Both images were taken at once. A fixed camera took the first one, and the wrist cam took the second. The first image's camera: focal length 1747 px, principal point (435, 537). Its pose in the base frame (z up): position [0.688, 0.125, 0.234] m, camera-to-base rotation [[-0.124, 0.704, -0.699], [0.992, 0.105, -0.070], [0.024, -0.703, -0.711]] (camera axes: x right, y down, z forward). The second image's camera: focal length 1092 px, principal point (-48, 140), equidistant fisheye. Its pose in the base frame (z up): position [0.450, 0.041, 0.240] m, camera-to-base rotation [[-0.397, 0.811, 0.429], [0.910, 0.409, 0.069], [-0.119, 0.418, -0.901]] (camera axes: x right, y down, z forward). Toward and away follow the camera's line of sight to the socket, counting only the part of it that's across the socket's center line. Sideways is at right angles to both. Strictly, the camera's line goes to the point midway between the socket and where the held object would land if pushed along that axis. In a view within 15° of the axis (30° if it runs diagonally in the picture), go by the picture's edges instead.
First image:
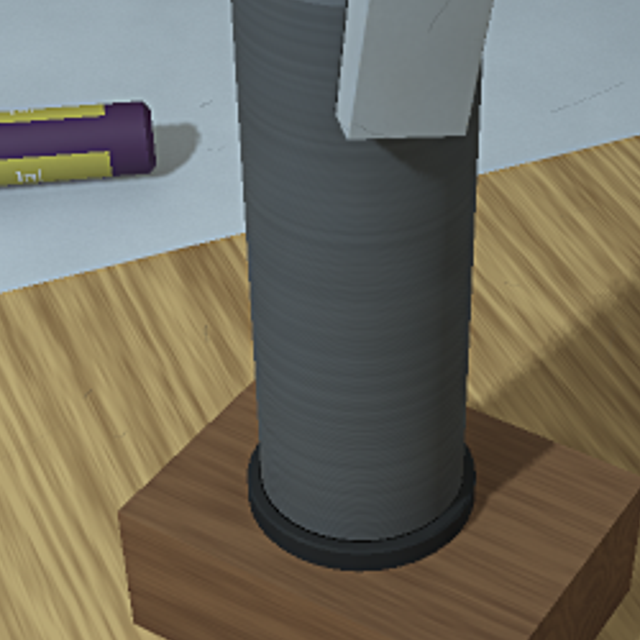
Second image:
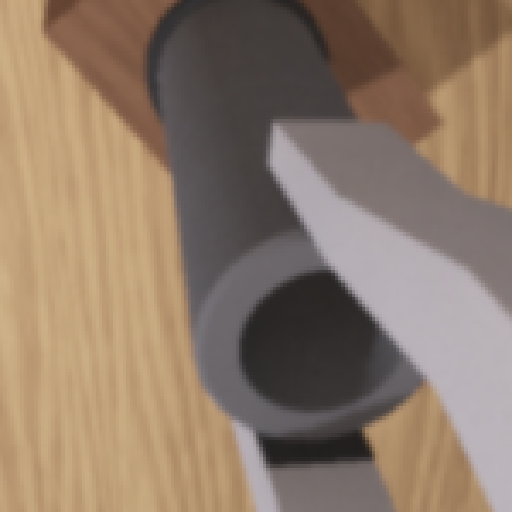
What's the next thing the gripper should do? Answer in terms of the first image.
It's lined up and straight, so slide it straight in.
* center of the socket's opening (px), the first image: (361, 470)
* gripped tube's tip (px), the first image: (362, 468)
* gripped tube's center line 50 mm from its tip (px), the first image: (360, 180)
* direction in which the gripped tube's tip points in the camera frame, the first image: [-0.02, 0.71, 0.71]
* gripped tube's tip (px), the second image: (239, 75)
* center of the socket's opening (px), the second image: (239, 74)
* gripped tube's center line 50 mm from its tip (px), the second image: (282, 206)
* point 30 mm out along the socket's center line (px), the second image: (262, 145)
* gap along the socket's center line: 0.2 mm
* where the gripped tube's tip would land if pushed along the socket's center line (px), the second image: (239, 74)
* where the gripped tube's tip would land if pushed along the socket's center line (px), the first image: (362, 470)
